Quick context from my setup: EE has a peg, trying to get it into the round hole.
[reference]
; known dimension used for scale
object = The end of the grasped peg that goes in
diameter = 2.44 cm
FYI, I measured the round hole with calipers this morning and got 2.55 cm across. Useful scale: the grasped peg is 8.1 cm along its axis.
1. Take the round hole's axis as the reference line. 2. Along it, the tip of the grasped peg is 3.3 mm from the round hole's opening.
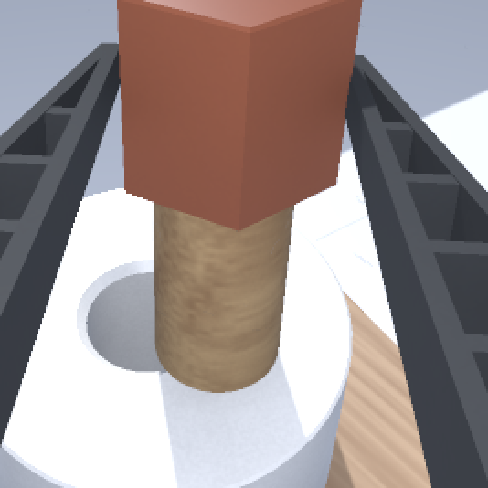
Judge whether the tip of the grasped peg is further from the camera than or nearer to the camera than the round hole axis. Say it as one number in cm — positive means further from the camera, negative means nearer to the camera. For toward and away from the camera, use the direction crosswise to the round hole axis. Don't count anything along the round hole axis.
-0.9
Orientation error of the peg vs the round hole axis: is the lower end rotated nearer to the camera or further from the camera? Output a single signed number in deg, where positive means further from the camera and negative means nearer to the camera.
-2.9
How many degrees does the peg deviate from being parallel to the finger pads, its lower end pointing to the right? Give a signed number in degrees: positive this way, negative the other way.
0.0
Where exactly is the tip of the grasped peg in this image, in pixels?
[217, 340]
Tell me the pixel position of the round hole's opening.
[148, 313]
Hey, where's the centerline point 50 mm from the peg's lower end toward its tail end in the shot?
[226, 136]
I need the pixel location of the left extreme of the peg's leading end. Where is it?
[154, 340]
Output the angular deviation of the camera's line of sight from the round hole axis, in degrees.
38.7°
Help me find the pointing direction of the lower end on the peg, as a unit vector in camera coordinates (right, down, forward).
[-0.03, 0.81, 0.58]
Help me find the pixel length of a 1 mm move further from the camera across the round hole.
3.9
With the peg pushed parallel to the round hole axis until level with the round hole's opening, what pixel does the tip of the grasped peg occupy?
[216, 350]
